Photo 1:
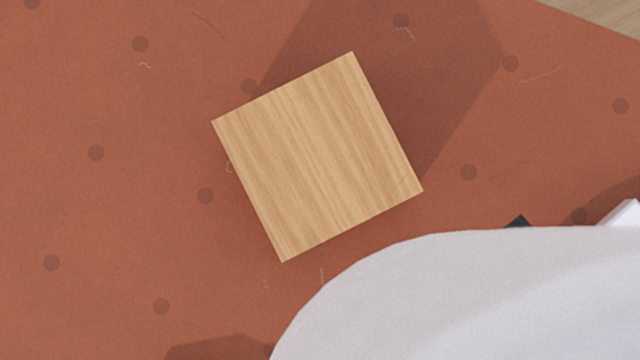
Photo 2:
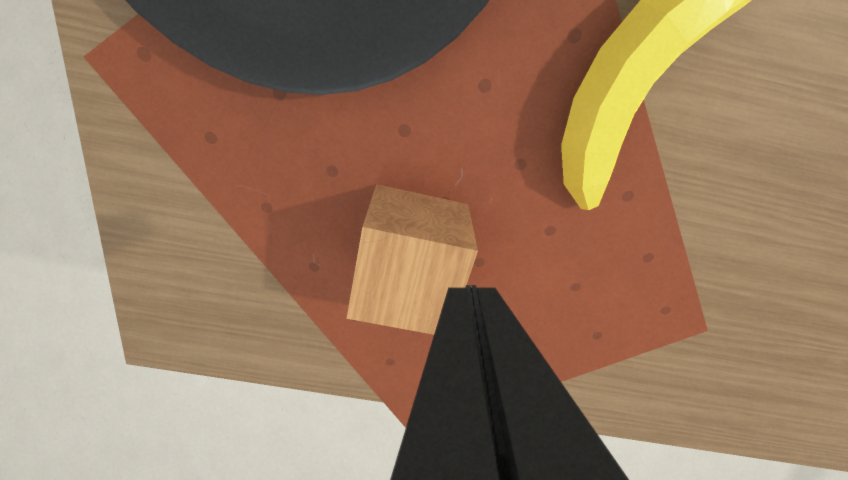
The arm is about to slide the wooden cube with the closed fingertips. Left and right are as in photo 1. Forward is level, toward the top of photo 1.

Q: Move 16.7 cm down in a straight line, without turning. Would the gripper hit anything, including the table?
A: Yes
